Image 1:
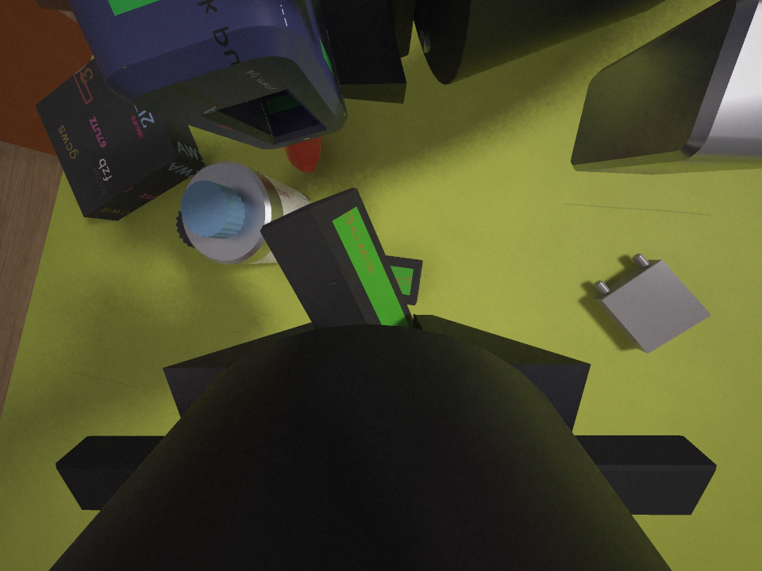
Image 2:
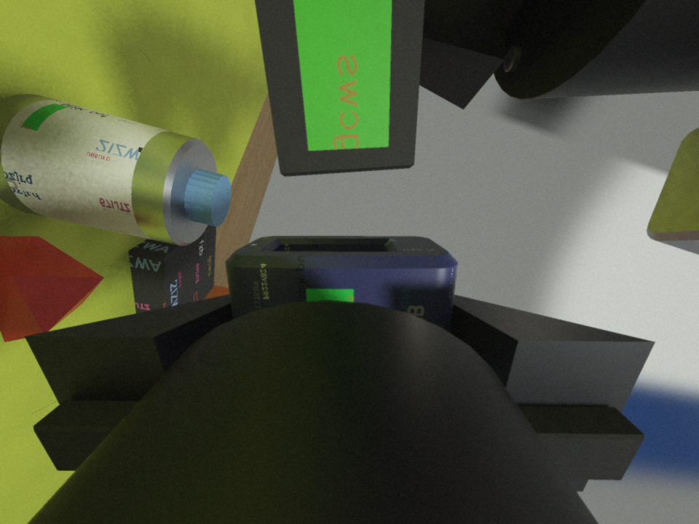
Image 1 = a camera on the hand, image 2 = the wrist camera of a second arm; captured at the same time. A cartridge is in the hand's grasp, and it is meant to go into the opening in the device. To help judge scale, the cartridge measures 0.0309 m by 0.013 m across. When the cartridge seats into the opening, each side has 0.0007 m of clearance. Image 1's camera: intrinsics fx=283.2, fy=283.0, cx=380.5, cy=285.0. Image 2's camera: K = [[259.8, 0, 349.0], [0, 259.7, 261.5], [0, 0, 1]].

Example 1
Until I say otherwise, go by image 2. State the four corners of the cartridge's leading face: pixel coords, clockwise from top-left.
(285, 171), (392, 164), (409, 168), (284, 176)
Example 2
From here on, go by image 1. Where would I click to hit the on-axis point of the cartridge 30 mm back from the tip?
(364, 305)
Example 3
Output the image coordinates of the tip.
(314, 203)
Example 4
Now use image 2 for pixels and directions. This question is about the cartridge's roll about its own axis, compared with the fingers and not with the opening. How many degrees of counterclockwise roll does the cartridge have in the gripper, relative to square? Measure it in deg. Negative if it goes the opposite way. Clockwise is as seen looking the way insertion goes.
12.2
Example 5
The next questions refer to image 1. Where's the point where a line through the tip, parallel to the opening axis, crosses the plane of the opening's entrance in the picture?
(288, 115)
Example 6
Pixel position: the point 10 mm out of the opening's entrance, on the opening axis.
(292, 167)
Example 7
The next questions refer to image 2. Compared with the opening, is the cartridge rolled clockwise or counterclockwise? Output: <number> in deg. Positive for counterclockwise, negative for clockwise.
12.8
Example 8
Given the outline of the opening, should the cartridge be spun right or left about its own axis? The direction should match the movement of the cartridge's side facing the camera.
left
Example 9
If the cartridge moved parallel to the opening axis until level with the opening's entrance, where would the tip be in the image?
(345, 247)
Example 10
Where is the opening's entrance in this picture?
(330, 244)
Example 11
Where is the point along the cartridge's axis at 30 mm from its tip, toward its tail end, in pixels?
(337, 11)
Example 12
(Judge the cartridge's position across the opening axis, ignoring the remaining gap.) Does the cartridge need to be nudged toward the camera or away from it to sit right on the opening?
Away from it
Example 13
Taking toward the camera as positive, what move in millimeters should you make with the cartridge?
-4.2 mm
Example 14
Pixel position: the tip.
(344, 169)
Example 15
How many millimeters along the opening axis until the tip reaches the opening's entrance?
19.8 mm
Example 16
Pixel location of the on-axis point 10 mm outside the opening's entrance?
(330, 208)
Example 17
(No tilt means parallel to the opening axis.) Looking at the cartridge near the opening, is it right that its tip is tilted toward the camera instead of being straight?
No
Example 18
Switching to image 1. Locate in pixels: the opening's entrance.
(278, 124)
